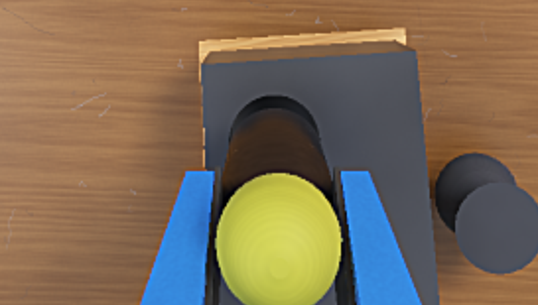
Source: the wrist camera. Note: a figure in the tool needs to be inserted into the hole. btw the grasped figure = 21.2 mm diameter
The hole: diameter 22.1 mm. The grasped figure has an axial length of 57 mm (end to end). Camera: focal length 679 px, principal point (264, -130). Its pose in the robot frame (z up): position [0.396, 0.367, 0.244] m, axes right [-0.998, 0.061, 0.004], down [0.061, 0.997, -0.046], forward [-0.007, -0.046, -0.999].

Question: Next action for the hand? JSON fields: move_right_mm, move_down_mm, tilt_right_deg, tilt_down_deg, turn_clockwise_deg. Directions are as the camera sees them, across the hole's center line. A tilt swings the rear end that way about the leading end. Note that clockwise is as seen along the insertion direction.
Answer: {"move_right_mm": 0.0, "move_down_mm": -0.1, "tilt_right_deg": 0, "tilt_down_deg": 0, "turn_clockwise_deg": 0}
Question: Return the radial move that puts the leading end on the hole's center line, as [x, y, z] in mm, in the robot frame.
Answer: [0.0, -0.1, 0.0]
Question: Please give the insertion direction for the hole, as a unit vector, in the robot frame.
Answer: [0.00, 0.10, -0.99]
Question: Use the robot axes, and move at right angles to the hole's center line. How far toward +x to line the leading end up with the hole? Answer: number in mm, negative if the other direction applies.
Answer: 0
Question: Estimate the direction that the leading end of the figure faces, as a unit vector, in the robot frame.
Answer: [0.00, 0.10, -0.99]
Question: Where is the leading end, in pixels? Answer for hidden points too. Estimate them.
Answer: (275, 157)
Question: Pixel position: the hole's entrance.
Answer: (274, 142)
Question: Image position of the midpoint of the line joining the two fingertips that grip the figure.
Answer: (276, 197)
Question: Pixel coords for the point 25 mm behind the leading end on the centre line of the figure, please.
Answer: (276, 193)
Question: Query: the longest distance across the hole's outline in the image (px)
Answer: 95
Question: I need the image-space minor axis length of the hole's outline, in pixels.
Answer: 91
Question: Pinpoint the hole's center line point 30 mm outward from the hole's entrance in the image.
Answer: (276, 180)
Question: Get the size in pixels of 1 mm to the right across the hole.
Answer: 4.1
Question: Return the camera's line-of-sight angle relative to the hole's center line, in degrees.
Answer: 13
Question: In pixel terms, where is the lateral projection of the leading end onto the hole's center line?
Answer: (275, 156)
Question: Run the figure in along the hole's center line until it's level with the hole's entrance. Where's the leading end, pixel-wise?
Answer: (274, 142)
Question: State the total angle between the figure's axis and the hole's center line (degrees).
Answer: 0
